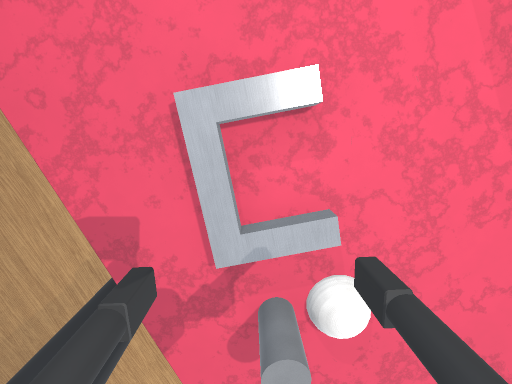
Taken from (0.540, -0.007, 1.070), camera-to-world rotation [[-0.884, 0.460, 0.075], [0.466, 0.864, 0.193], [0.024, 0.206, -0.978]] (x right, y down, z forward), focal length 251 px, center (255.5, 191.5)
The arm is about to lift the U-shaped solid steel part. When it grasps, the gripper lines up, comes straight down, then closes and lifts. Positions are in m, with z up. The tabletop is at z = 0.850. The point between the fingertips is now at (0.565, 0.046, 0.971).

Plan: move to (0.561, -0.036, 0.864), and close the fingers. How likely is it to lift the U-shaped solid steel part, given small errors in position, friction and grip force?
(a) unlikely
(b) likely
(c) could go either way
a

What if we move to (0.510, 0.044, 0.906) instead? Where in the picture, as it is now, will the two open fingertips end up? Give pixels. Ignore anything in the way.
(260, 189) and (388, 184)

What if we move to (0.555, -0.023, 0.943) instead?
(118, 127) and (295, 121)

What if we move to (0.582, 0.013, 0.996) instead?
(25, 266) and (298, 254)

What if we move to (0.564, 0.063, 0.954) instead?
(187, 289) and (355, 281)
